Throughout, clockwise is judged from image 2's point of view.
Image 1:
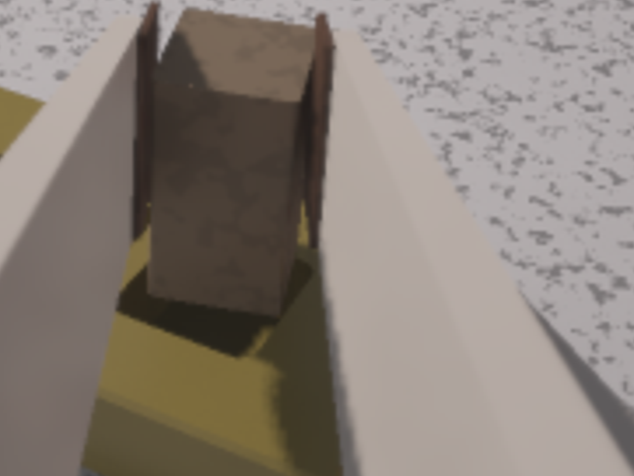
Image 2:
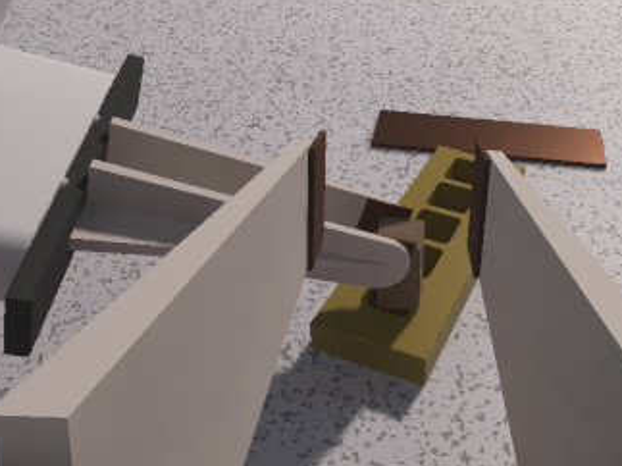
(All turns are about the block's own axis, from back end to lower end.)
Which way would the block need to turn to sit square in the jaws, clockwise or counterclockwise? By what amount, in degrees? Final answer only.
counterclockwise, 10 degrees
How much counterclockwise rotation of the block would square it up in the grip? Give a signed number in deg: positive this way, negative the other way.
10
